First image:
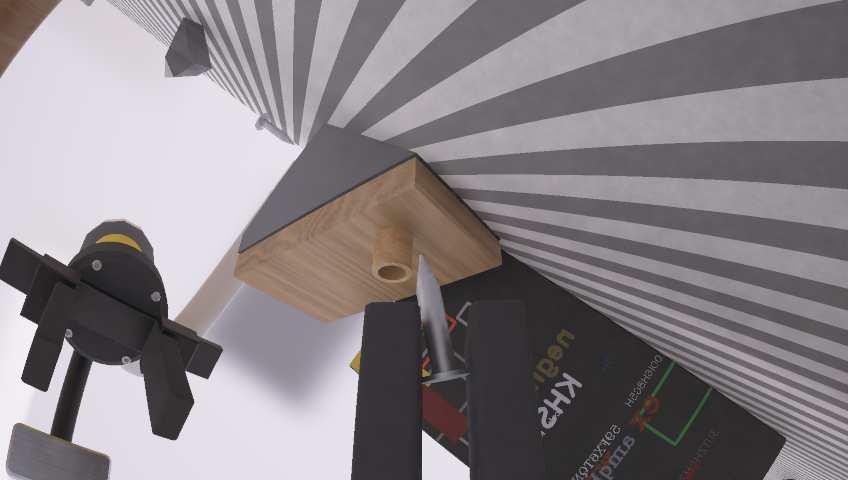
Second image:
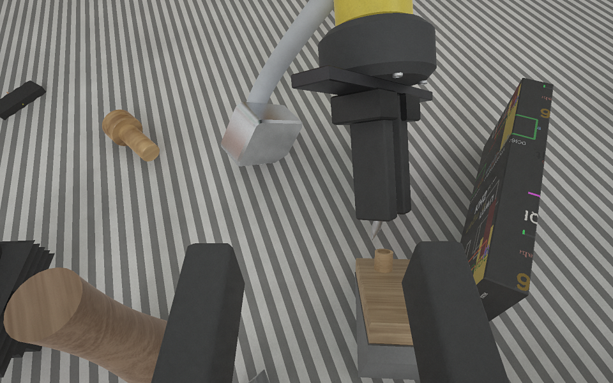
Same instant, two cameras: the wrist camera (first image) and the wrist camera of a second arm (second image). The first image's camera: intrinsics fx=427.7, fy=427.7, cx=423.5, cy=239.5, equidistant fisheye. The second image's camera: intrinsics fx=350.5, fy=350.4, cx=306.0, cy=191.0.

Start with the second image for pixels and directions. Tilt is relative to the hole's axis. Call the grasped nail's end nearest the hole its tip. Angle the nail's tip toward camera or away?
away
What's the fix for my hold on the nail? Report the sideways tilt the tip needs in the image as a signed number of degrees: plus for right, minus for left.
16°
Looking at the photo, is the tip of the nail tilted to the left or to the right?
To the left.
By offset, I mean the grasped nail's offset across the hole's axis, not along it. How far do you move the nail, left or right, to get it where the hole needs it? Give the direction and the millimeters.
7 mm right
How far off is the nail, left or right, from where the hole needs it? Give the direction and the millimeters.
7 mm left
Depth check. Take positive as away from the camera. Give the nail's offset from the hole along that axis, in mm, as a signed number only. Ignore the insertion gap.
+12
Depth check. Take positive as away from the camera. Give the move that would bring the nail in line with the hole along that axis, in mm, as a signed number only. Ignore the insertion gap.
-12
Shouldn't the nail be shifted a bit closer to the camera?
Yes
